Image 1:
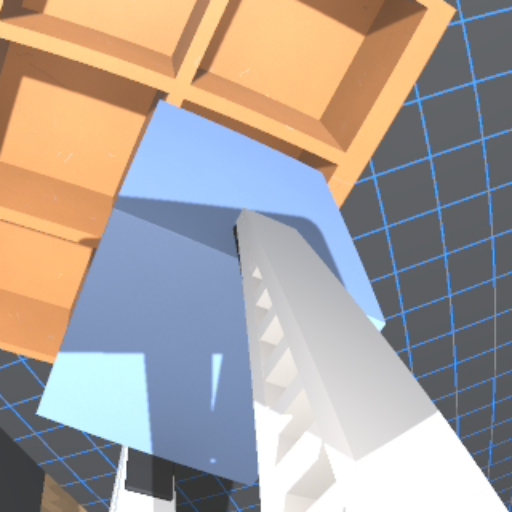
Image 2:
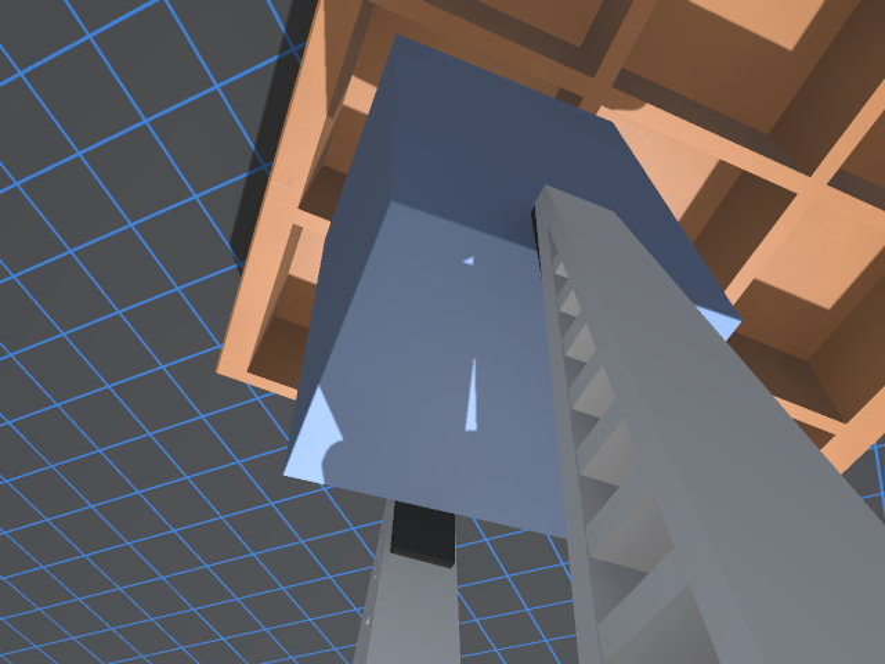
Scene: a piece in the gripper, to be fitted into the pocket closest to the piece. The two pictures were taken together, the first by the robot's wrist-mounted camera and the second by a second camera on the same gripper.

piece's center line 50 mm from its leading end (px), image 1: x=202, y=283
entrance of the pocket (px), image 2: x=432, y=156
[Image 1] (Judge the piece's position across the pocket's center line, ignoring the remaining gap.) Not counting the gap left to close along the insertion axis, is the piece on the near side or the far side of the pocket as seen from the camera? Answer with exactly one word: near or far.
near
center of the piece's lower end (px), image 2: x=462, y=183
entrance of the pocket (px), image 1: x=228, y=203
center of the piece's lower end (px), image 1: x=206, y=208
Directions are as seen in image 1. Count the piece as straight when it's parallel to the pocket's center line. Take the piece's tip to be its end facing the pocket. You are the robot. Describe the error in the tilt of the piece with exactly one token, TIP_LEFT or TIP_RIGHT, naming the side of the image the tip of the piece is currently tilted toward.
TIP_RIGHT
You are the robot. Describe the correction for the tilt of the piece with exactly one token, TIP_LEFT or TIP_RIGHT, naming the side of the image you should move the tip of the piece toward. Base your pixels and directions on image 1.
TIP_LEFT
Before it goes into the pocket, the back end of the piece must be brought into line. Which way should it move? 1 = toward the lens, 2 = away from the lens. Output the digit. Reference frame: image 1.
2
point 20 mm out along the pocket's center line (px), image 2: x=425, y=183
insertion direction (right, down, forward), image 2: [0.07, -0.55, 0.83]
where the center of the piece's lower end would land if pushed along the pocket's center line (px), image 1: x=204, y=195
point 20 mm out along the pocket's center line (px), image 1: x=235, y=230
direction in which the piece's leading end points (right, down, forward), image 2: [-0.04, -0.60, 0.80]
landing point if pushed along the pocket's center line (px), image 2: x=463, y=169
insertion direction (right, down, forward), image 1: [-0.02, -0.64, 0.77]
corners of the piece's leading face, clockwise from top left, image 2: x=396, y=32, x=612, y=121, x=513, y=299, x=324, y=239
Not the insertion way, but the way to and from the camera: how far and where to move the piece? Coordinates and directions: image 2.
2 mm closer to the camera
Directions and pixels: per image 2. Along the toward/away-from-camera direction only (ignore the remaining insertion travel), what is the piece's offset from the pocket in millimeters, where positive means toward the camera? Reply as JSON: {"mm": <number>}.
{"mm": -2}
